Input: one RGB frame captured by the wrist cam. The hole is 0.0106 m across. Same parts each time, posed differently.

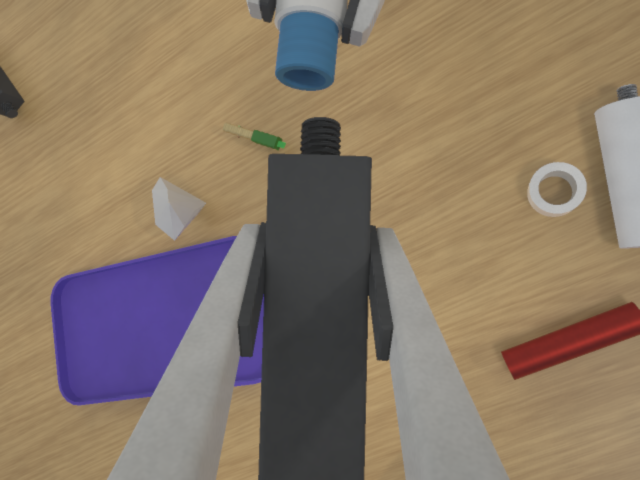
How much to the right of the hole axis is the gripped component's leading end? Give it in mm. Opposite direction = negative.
5.2
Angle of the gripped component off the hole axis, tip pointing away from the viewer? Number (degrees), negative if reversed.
5
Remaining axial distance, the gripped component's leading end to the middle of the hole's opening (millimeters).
11.2 mm

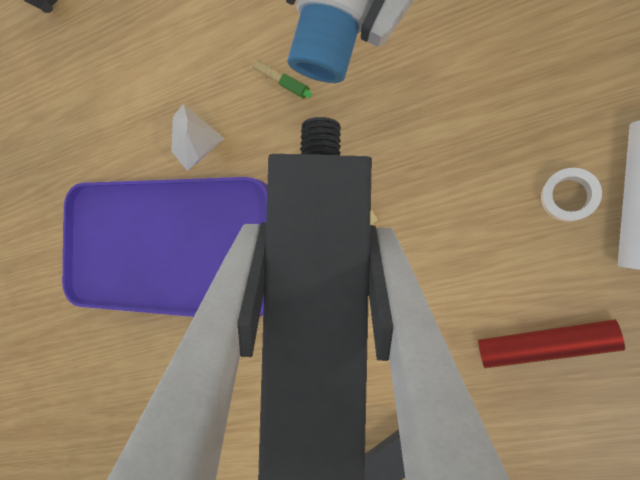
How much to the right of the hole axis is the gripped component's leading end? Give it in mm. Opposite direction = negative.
4.8
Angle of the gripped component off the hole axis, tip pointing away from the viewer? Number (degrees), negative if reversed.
15
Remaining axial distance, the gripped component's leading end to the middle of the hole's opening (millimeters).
12.1 mm

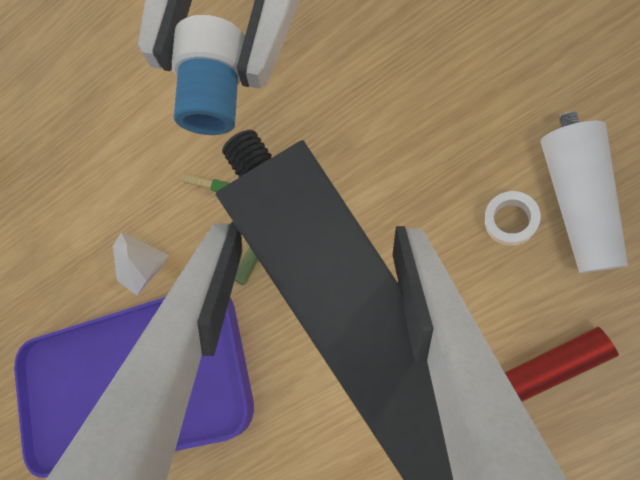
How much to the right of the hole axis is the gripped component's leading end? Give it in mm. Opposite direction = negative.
8.4
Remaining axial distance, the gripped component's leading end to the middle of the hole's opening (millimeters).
4.4 mm

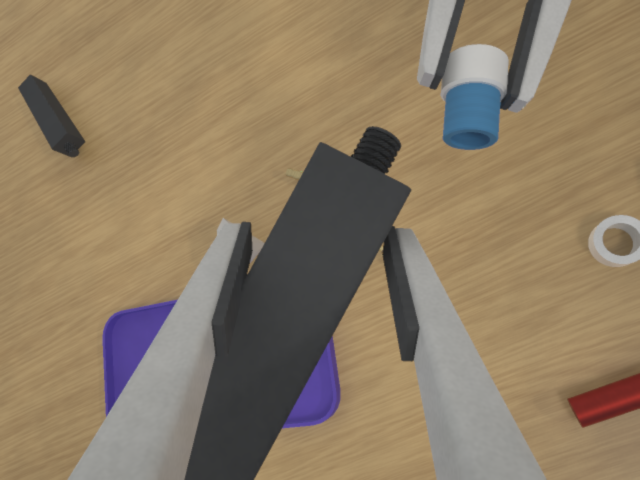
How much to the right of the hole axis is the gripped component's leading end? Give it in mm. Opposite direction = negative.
-21.7
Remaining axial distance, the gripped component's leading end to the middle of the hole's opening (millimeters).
8.6 mm

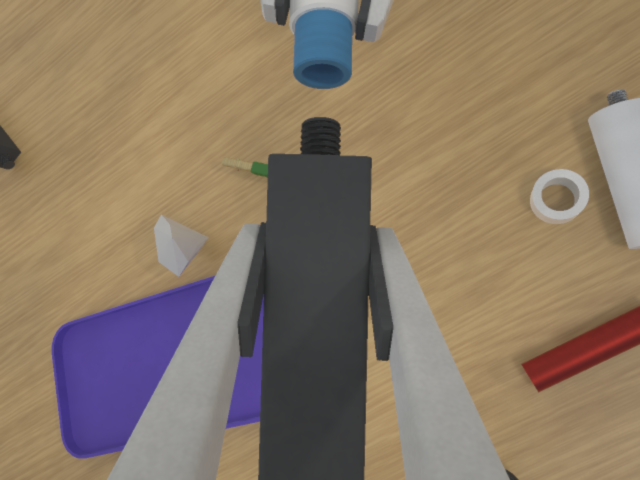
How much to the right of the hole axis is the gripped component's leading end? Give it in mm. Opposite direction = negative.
0.0
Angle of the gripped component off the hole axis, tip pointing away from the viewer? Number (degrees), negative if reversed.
0
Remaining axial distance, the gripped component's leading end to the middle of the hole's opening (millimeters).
13.3 mm

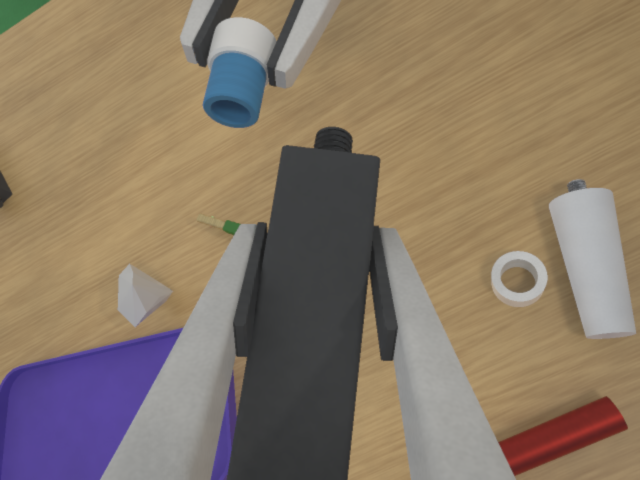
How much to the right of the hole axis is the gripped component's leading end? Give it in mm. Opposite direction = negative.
27.4
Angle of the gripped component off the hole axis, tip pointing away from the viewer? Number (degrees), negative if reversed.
4
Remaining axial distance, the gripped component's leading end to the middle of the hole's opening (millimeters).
3.5 mm

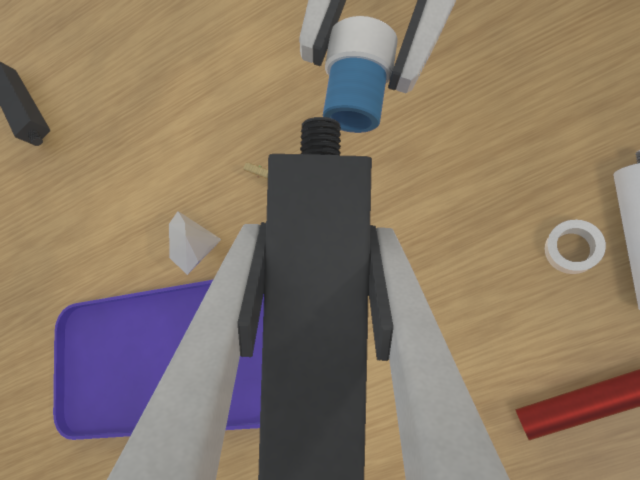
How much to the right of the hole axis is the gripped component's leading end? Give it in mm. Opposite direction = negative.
-7.2
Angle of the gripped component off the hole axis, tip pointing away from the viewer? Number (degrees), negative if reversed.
0
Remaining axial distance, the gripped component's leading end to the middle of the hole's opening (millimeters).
3.9 mm

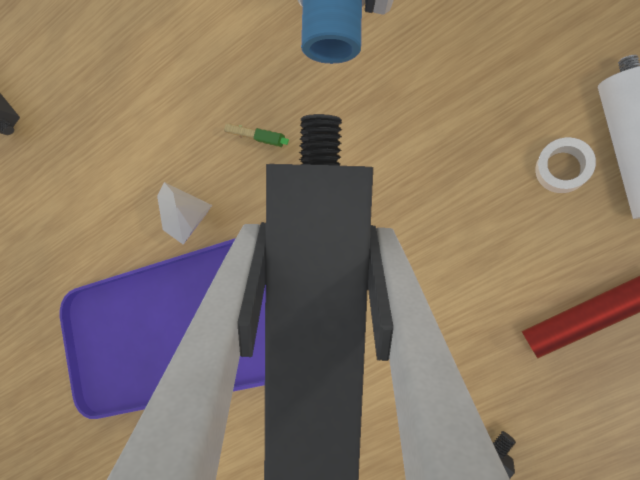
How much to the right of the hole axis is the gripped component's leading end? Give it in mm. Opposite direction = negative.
-1.9
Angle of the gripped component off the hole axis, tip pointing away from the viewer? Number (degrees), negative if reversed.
-9
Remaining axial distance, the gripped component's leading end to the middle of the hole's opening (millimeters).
18.9 mm
